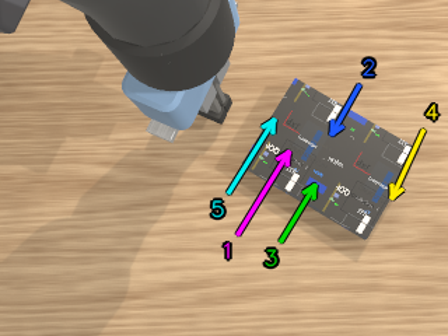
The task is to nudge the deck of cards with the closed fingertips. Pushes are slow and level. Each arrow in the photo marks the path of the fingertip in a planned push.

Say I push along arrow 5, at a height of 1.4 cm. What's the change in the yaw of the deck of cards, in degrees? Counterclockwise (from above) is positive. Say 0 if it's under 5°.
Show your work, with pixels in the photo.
The push goes from [228, 192] to [273, 120].
In the photo, it goes mostly up.
The center of mass is at [330, 159].
The push's line passes left of the center of mass.
Pushing up, left of the center of mass, turns it clockwise.
Answer: -35
